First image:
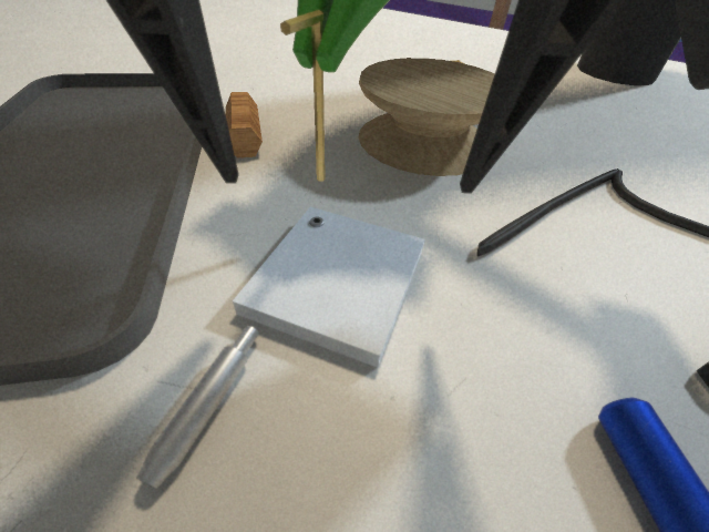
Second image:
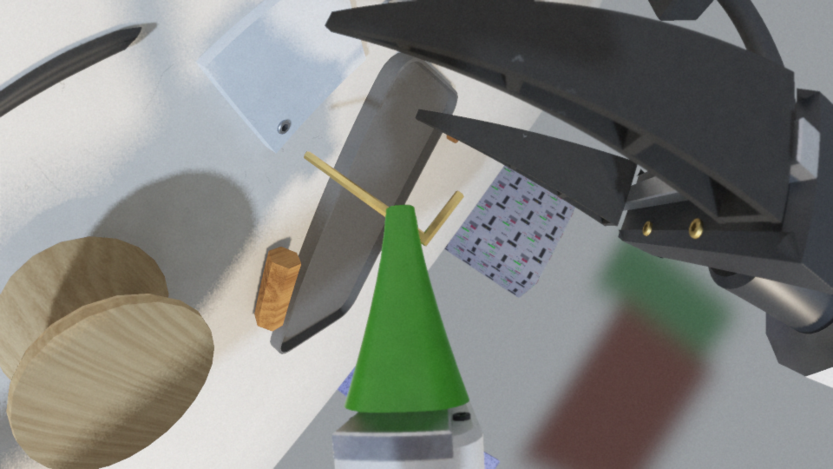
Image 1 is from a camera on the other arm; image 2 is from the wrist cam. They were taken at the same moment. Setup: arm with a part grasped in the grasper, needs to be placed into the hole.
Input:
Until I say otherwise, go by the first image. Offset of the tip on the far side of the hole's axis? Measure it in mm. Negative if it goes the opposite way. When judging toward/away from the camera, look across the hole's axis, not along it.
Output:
+4

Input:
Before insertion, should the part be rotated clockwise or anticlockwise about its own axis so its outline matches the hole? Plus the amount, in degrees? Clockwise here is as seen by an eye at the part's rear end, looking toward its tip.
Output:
Can't tell exactly from this view: somewhere between 10° clockwise and 23° anticlockwise. I'd look again from closer, or from another side.

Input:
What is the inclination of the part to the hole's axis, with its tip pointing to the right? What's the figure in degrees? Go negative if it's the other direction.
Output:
0

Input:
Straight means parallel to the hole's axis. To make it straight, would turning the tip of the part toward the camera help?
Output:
No

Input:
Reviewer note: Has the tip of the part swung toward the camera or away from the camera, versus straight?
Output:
The tip has swung 2° toward the camera.
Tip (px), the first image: [320, 179]
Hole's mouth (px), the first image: [316, 220]
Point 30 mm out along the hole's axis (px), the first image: [315, 162]
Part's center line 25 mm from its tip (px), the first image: [319, 122]
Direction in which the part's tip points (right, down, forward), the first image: [-0.04, 0.73, 0.68]
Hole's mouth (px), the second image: [285, 127]
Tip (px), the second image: [306, 154]
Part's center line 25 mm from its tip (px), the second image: [351, 186]
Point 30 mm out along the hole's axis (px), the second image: [333, 157]
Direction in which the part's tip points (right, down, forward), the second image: [-0.79, -0.57, 0.22]
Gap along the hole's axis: 19 mm
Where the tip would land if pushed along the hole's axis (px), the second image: [277, 136]
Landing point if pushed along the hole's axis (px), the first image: [321, 214]

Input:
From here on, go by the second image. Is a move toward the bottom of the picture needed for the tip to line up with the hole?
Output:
No
